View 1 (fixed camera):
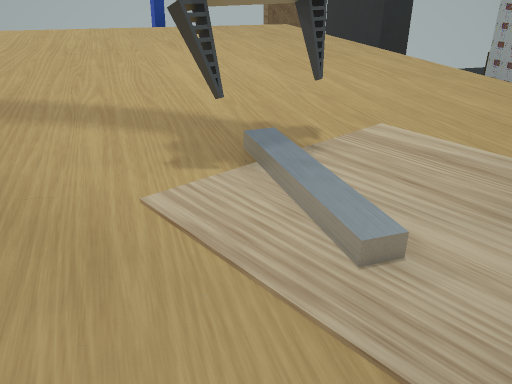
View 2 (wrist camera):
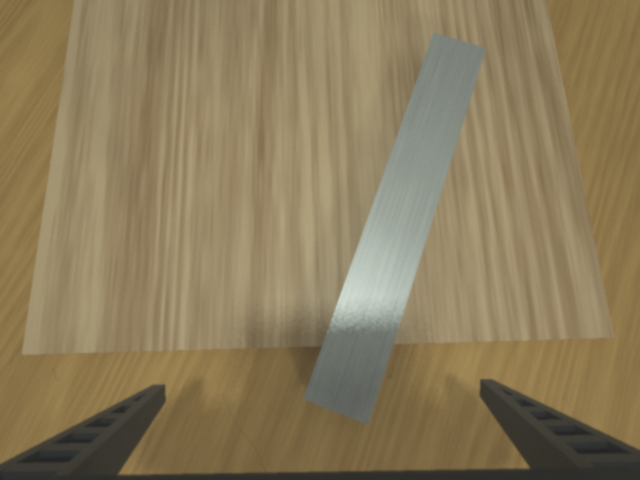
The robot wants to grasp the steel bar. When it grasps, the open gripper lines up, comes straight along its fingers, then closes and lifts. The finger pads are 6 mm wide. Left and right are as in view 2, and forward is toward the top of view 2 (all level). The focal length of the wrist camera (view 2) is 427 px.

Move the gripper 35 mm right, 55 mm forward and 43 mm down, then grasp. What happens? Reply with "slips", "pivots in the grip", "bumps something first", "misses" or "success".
pivots in the grip

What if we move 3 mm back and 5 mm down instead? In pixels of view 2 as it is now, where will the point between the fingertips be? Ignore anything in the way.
[321, 398]

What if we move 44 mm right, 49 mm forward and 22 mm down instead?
[431, 257]

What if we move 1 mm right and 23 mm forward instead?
[325, 319]

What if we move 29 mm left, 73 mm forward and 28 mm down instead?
[255, 206]

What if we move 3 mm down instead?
[322, 389]

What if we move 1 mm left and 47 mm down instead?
[320, 381]
